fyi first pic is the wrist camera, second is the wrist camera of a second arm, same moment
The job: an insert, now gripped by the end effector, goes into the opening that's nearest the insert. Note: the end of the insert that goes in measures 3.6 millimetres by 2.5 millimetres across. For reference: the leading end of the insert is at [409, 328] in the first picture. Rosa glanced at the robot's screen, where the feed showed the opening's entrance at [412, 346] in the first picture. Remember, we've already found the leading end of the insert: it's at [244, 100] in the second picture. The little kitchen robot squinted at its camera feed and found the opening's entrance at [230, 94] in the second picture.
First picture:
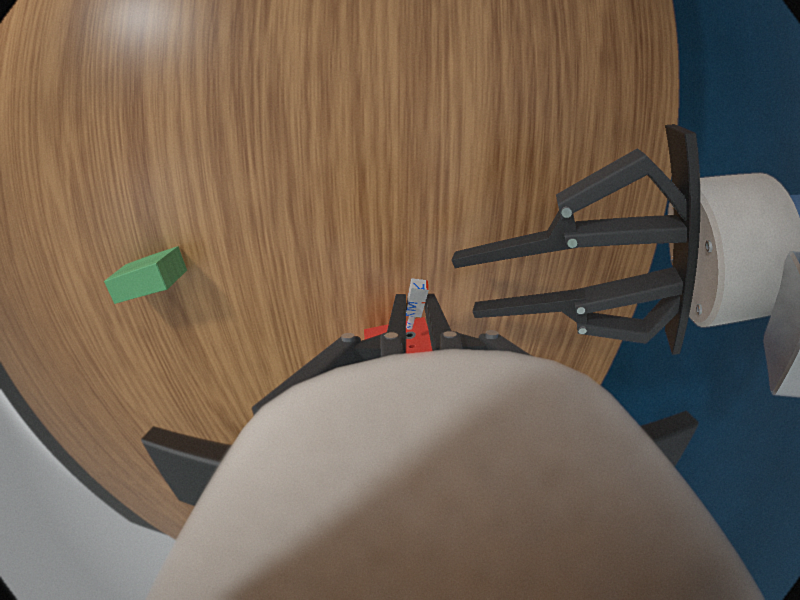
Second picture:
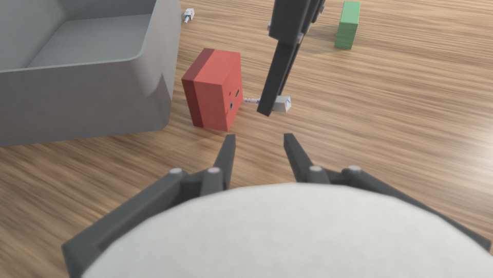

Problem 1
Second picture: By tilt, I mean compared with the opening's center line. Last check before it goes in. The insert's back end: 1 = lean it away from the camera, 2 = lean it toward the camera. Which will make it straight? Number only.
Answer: 1
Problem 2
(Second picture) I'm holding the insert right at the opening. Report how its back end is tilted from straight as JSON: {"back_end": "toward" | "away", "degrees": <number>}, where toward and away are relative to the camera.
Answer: {"back_end": "toward", "degrees": 22}
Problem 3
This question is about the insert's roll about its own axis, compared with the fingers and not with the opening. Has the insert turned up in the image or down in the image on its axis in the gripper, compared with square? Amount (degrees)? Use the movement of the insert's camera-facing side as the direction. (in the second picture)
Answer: Hard to tell from this view: probably between 10° up and 36° down. I'd look again from closer, or from another side.
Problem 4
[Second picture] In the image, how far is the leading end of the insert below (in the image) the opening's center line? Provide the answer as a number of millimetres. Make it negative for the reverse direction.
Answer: 2.5
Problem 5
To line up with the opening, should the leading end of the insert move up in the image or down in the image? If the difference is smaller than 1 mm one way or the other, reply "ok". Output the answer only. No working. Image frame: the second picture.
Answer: Up
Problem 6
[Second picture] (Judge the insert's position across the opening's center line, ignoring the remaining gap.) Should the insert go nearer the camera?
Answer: Yes
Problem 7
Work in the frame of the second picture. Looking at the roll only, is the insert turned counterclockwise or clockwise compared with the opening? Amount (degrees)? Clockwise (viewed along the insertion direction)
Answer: Unclear from this view: probably between 40° clockwise and 6° counterclockwise. I'd look again from closer, or from another side.
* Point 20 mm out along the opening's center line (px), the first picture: [407, 318]
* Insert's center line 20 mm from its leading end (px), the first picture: [415, 304]
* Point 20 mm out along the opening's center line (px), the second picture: [256, 98]
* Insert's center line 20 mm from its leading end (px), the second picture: [268, 102]
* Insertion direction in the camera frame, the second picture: [-0.96, -0.18, 0.21]
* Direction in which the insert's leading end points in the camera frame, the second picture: [-0.81, -0.17, 0.56]
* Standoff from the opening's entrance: 11.0 mm
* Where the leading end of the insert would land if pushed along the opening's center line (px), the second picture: [230, 97]
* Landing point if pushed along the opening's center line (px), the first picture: [411, 342]
